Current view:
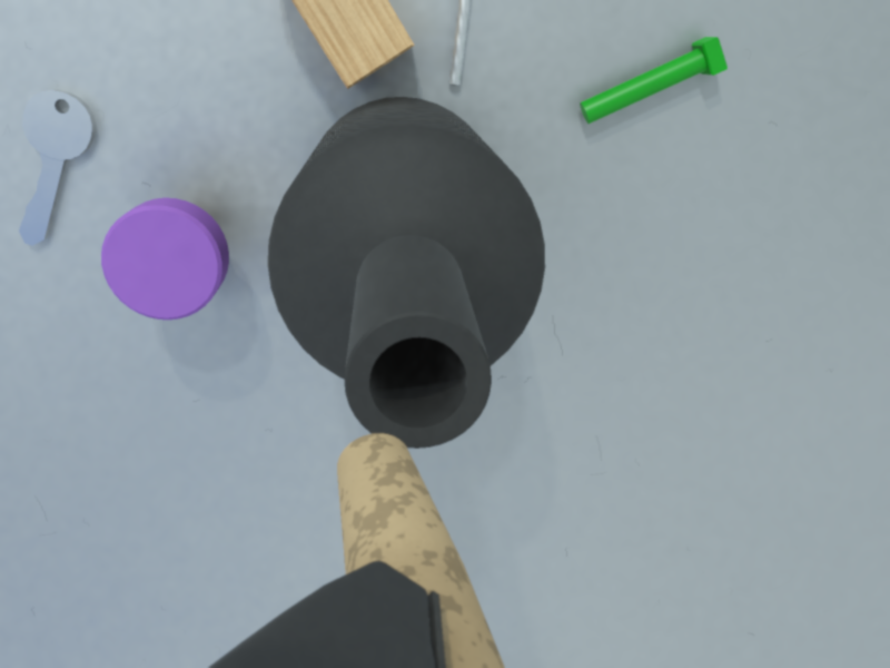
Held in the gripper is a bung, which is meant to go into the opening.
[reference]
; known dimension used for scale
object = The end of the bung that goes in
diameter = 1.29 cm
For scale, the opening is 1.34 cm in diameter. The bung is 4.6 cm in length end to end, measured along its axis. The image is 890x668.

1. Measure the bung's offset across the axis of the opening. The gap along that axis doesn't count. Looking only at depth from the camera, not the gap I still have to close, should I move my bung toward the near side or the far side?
Toward the near side.
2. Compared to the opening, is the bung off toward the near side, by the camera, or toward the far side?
Toward the far side, 8.1 mm.
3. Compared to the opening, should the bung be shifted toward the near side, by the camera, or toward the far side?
Toward the near side, 8.1 mm.
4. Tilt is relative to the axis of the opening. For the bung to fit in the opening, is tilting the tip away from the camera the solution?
Yes
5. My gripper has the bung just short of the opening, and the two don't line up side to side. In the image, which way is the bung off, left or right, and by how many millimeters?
Left, 6.1 mm
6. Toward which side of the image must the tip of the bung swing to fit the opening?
Right
